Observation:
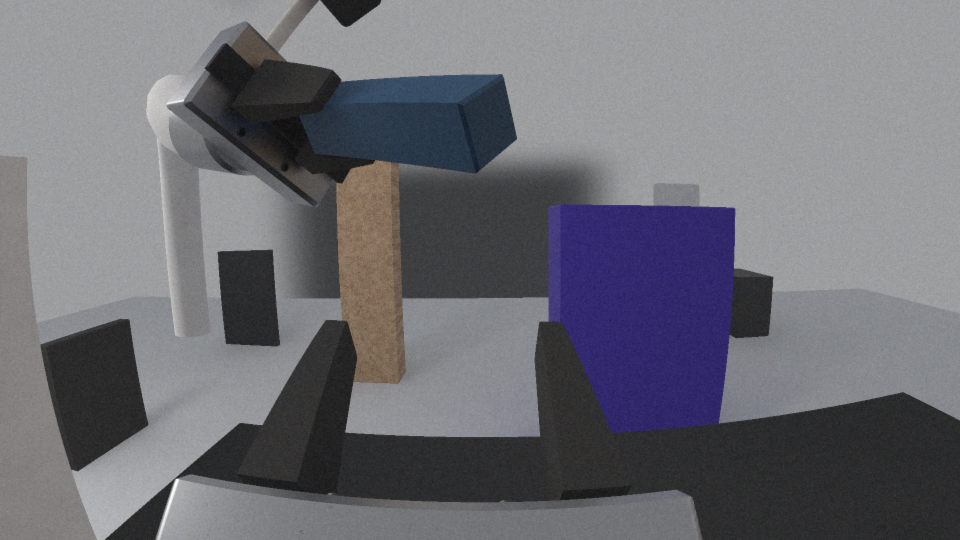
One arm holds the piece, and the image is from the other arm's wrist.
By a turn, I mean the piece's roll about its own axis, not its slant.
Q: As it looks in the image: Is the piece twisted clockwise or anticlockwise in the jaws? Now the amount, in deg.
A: 25° clockwise

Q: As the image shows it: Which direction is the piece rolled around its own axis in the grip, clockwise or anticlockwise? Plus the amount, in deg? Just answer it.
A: 25° clockwise

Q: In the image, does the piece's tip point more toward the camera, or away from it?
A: Toward
